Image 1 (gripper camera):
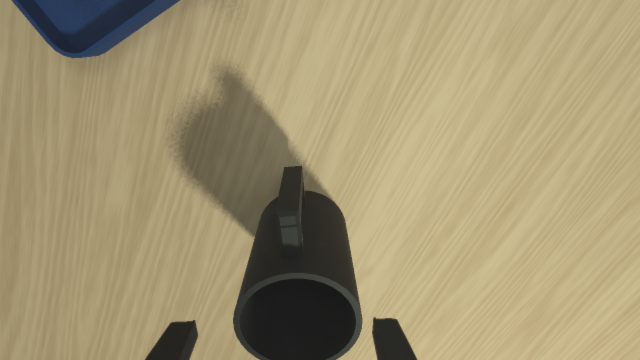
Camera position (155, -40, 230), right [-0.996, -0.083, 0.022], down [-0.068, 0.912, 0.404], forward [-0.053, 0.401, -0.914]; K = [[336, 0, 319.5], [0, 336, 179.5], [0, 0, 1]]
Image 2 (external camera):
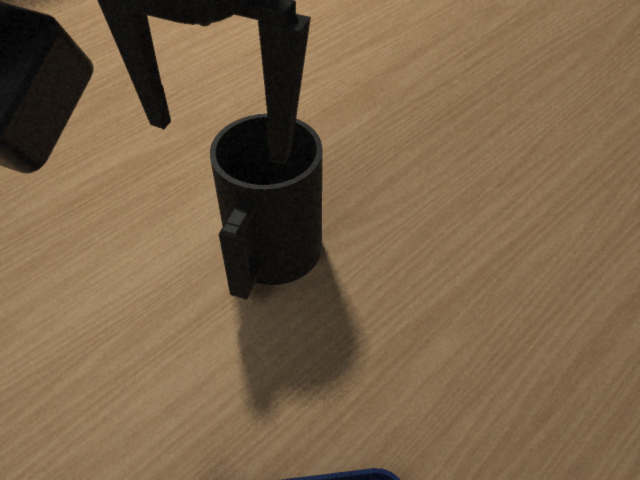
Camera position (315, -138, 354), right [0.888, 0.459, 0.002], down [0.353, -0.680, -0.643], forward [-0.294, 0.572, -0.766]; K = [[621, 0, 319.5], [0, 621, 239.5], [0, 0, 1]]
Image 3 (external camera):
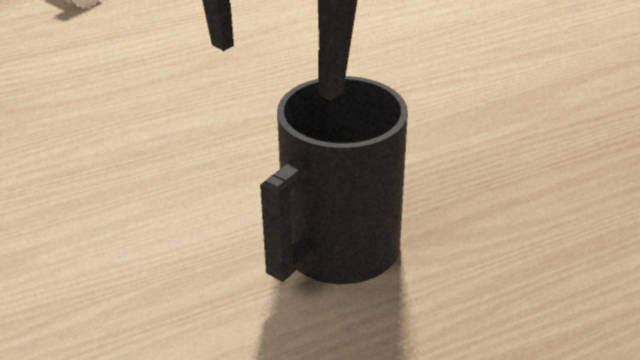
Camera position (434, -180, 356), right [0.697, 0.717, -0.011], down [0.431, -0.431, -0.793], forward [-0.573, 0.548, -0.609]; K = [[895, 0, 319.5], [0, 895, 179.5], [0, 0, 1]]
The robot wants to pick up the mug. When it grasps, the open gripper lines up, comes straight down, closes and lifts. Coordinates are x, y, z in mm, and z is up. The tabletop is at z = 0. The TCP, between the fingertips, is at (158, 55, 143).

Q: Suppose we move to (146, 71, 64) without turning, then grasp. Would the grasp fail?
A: No.
